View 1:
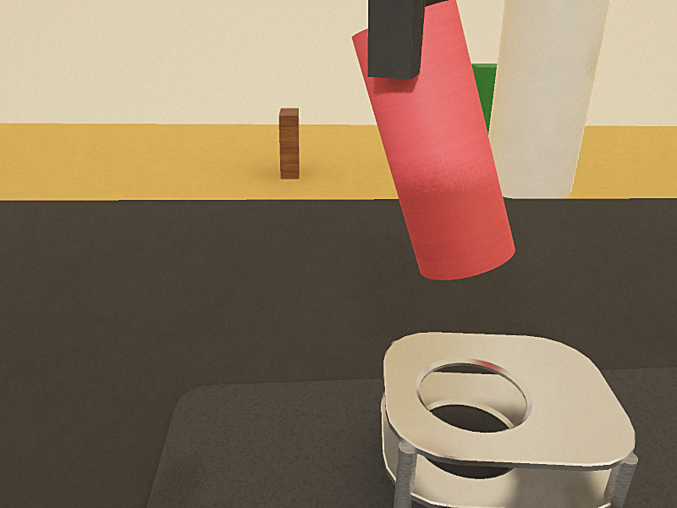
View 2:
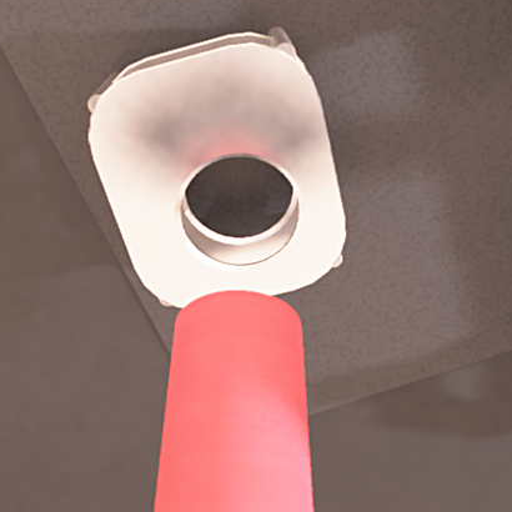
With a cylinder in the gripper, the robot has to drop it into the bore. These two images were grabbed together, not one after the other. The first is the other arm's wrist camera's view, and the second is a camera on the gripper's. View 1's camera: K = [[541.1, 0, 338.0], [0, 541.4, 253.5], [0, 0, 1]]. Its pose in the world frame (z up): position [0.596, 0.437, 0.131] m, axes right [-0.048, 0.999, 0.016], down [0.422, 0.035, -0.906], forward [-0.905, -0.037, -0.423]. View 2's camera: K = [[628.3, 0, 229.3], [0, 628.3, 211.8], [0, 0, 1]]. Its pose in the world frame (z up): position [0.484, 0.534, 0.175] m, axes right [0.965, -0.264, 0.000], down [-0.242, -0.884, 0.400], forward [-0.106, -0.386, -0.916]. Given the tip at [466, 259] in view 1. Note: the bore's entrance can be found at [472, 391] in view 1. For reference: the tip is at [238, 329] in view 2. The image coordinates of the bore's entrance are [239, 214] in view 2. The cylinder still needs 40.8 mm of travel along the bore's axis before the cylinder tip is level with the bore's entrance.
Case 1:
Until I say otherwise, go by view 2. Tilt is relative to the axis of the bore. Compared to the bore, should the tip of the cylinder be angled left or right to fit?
Left.
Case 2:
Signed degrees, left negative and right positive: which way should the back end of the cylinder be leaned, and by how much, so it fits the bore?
+2°
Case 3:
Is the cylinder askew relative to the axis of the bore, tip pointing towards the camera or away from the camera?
Towards
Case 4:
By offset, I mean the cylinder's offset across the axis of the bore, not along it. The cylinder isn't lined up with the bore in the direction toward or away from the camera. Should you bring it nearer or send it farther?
Nearer
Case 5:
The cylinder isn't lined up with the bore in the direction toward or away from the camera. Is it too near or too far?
Too far
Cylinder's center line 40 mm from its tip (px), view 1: [426, 107]
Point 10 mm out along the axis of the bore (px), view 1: [477, 363]
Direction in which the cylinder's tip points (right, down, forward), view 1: [0.31, 0.91, 0.28]
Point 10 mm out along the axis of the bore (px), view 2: [240, 231]
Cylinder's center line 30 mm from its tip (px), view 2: [234, 481]
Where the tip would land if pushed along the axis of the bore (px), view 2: [236, 238]
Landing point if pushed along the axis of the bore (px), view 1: [450, 385]
